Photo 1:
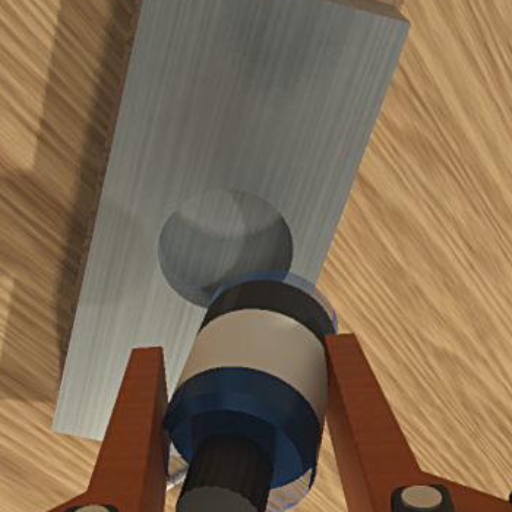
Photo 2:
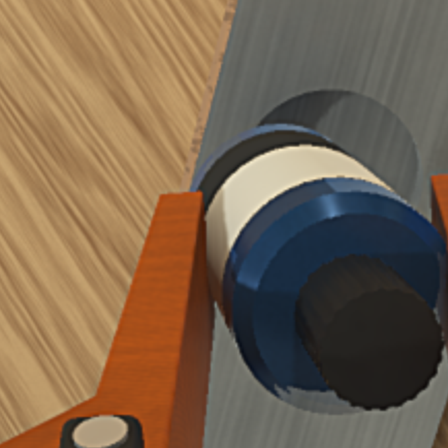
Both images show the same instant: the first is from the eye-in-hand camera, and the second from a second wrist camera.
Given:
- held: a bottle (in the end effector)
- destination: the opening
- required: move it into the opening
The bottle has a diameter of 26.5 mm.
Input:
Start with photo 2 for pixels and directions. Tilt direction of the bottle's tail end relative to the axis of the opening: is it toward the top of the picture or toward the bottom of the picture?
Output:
Up
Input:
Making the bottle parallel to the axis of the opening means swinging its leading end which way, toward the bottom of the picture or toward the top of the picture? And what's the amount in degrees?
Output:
2° up
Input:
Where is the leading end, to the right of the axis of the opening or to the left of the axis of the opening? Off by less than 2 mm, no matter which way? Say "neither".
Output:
Left
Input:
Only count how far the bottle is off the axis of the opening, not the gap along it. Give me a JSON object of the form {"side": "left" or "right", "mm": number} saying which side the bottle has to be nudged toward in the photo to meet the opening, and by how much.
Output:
{"side": "right", "mm": 9.1}
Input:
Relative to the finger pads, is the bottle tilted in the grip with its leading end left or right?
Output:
Left
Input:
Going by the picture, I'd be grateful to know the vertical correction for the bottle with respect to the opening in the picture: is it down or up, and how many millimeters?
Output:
Down, 2.4 mm
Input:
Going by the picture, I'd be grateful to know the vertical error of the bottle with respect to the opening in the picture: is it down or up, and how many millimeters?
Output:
Up, 2.4 mm
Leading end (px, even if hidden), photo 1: (273, 321)
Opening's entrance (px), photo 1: (225, 252)
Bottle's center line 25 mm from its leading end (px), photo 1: (252, 395)
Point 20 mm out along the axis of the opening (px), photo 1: (227, 295)
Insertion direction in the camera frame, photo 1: [0.00, -0.50, 0.87]
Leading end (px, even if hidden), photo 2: (273, 210)
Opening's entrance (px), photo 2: (330, 179)
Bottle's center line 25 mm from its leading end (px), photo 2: (313, 261)
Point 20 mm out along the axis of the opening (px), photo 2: (334, 214)
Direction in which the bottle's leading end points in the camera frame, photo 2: [-0.19, -0.19, 0.96]
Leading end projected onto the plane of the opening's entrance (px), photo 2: (276, 165)
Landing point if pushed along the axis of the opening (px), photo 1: (265, 261)
